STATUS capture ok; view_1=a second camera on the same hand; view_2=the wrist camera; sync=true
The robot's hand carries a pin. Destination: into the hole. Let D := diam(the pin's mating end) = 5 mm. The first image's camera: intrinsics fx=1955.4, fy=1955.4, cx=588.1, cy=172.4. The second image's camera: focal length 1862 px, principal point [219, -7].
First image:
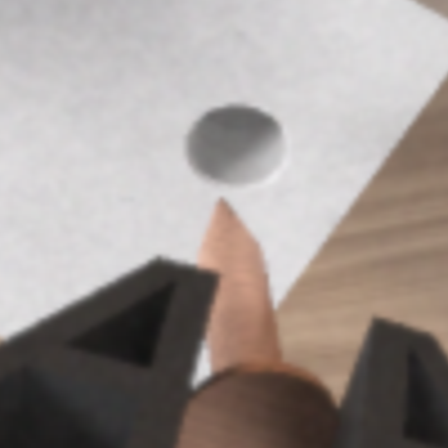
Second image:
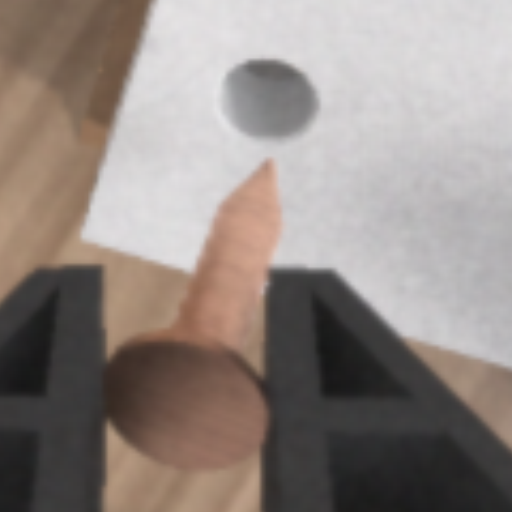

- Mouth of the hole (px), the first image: [238, 148]
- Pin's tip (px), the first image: [221, 201]
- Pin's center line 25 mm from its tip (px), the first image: [254, 418]
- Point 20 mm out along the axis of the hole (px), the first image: [230, 298]
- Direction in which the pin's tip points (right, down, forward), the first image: [-0.24, -0.56, 0.79]
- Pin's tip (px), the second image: [270, 161]
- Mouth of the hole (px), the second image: [265, 102]
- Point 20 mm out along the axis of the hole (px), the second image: [240, 264]
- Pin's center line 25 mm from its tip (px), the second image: [188, 389]
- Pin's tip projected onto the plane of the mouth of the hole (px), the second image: [279, 102]
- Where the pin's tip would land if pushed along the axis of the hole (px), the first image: [225, 146]

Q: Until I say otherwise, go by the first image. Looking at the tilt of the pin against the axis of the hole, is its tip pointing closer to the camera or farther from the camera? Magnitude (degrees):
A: Closer, 1°

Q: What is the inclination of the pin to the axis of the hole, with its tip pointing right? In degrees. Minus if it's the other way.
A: -7

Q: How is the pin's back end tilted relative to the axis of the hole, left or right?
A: Right
